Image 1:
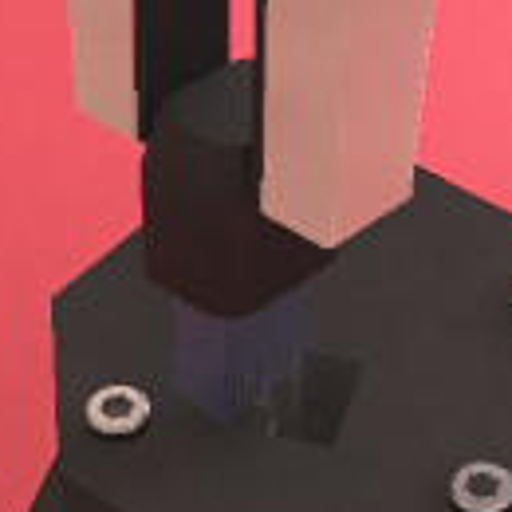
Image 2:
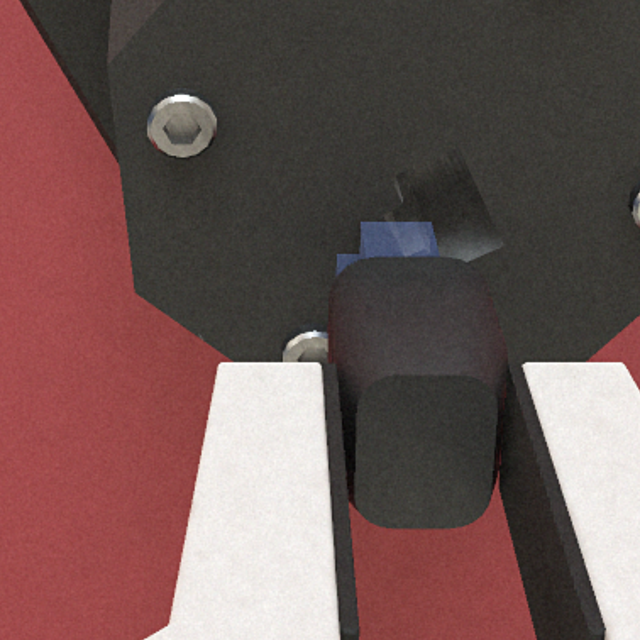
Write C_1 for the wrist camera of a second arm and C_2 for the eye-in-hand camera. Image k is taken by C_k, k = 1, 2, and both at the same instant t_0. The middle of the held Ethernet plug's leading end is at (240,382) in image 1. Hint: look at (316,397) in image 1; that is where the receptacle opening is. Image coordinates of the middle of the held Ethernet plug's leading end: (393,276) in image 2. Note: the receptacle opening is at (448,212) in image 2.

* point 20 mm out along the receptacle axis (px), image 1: (315,254)
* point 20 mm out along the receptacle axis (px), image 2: (484,325)
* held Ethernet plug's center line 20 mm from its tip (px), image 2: (410,373)
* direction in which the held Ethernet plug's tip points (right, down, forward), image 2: [0.00, -0.44, 0.90]
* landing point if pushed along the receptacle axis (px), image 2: (390,262)
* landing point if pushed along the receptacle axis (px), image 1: (240,401)

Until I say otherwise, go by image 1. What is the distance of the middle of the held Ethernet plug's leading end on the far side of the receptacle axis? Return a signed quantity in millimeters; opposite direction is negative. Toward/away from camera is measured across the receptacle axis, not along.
-0.2

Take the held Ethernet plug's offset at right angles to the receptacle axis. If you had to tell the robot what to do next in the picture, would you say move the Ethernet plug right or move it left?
I'd say move it right.

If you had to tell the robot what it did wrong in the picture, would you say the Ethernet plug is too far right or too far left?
I'd say it's too far left.

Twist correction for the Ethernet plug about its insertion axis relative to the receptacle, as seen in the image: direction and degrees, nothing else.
counterclockwise 26°

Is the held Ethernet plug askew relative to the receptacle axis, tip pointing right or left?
left

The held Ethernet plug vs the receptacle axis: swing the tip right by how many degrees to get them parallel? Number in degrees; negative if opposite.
2

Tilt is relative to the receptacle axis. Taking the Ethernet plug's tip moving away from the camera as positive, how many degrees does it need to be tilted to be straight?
7°

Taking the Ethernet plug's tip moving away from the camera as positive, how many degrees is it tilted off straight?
-7°

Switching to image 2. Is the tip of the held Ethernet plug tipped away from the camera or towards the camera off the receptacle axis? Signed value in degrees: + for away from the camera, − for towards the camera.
7

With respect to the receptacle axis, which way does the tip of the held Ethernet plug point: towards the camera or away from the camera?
away
